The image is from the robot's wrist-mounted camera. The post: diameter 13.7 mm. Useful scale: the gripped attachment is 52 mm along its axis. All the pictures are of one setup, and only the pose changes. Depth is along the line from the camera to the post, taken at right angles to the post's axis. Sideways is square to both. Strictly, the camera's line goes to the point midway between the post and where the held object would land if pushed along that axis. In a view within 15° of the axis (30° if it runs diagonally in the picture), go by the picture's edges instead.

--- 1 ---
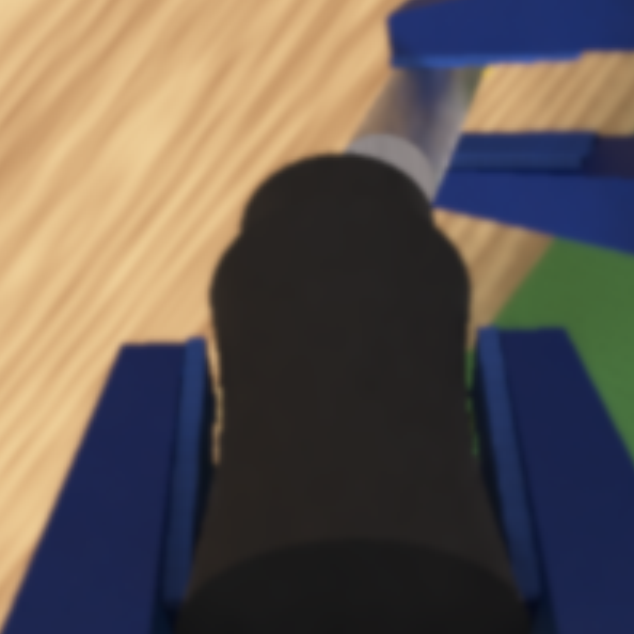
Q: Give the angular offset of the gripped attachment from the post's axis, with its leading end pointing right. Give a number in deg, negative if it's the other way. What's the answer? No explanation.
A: -18
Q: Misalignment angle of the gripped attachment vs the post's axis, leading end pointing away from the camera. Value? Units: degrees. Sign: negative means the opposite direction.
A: -3
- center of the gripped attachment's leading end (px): (337, 234)
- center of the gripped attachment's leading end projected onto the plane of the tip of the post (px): (383, 150)

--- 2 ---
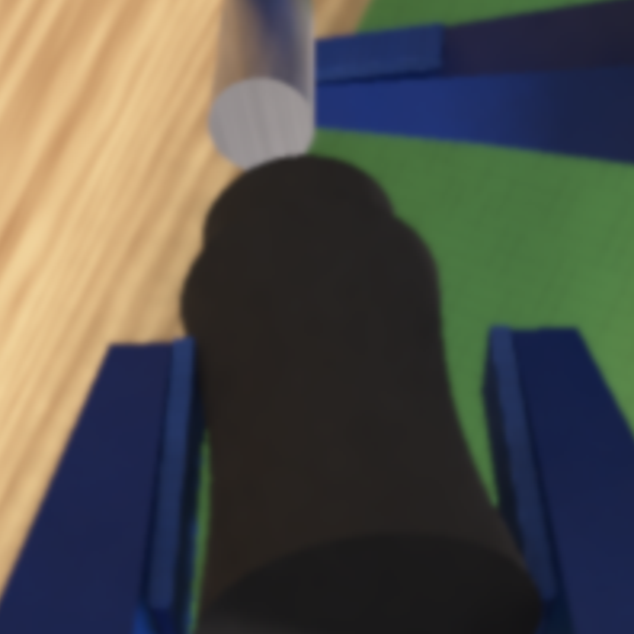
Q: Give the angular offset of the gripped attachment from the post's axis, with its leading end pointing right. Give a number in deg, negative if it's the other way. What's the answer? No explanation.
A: -6
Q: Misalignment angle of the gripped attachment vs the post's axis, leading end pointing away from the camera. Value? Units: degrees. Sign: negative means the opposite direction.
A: 1
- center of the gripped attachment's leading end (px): (299, 236)
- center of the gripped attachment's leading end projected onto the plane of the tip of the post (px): (300, 123)

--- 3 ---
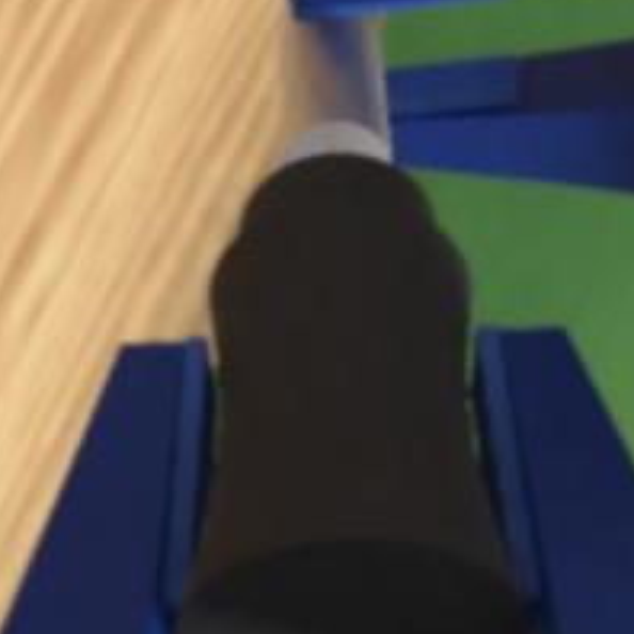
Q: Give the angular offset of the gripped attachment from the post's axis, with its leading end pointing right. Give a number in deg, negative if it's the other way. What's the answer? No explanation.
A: 0
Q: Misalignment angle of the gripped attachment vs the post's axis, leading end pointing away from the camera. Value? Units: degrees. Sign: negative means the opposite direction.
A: 0
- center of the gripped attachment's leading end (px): (337, 234)
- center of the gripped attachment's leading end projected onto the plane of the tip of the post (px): (335, 170)
